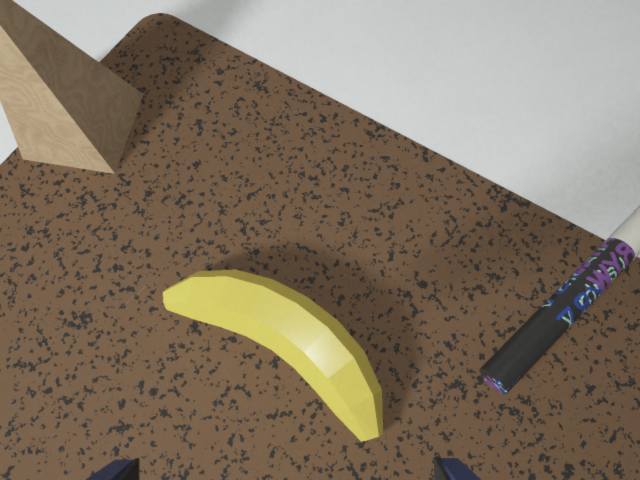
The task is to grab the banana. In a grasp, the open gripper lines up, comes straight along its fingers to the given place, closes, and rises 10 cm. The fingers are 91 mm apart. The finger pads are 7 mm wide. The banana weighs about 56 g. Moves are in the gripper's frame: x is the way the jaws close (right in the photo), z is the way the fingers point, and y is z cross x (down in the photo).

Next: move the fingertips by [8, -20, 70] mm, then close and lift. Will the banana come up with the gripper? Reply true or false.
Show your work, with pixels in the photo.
Open fingertips: [214, 351] and [413, 350]
Their height above the table: 22 mm
Way in: clear.
The fingers overlap it by 5 mm from their tips.
They meet a corner or a slope.
That's too steep for friction to hold.
Answer: false

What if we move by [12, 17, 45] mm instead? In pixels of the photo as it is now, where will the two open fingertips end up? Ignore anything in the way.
[211, 457] and [436, 456]

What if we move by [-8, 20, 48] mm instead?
[164, 461] and [386, 460]

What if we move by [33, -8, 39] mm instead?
[261, 398] and [493, 398]

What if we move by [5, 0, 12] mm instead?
[169, 450] and [441, 449]

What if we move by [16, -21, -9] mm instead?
[184, 411] and [497, 410]
